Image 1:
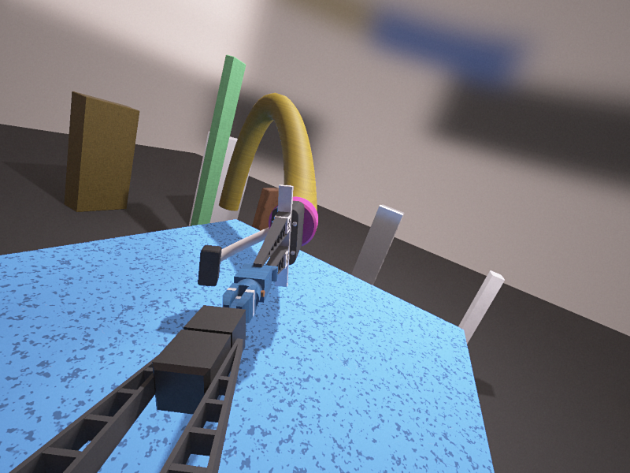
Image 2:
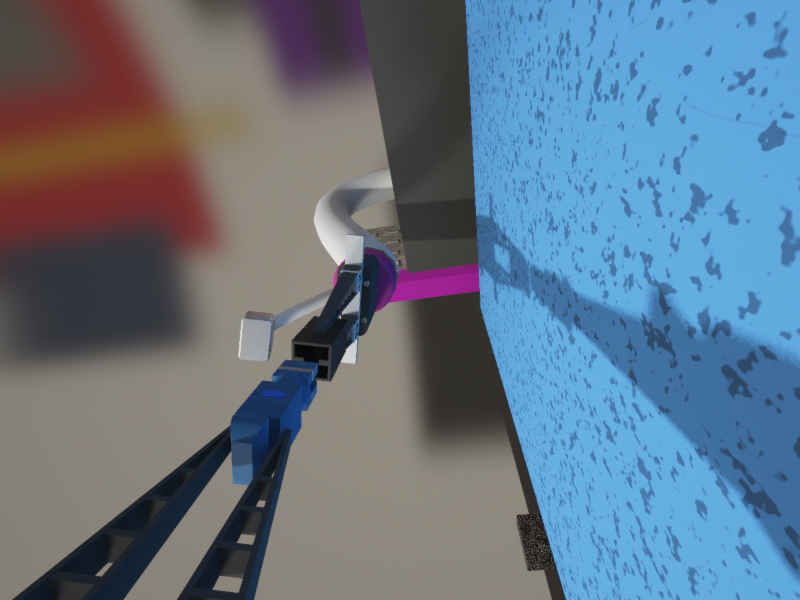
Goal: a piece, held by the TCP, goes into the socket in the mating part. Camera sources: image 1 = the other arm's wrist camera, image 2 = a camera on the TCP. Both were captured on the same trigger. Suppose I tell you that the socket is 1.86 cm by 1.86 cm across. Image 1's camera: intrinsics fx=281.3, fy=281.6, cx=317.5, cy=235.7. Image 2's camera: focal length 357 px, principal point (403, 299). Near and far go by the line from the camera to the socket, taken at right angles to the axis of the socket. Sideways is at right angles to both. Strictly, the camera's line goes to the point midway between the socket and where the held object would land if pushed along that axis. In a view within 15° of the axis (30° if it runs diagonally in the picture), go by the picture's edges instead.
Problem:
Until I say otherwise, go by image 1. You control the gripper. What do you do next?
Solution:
It's lined up and straight, so slide it straight in.

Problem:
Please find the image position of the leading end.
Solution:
(232, 314)

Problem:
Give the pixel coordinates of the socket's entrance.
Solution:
(225, 325)

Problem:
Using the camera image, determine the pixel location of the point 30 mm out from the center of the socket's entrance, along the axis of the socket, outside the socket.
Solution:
(243, 298)

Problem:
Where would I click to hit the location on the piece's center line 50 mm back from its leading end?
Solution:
(256, 278)

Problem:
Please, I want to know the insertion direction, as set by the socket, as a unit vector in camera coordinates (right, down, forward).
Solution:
[-0.06, 0.27, -0.96]

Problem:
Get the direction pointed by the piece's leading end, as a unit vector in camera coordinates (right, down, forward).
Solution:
[-0.06, 0.27, -0.96]

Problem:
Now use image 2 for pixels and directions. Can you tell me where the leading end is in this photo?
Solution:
(304, 371)

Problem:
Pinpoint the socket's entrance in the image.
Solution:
(311, 361)

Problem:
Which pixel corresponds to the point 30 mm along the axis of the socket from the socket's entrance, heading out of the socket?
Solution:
(292, 389)

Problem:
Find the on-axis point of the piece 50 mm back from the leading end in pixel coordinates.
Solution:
(263, 431)

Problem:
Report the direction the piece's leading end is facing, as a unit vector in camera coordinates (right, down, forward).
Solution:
[0.05, -0.26, 0.96]

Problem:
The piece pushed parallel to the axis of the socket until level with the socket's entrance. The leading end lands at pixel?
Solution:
(311, 361)

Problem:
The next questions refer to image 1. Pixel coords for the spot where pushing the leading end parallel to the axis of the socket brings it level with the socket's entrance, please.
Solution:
(225, 325)
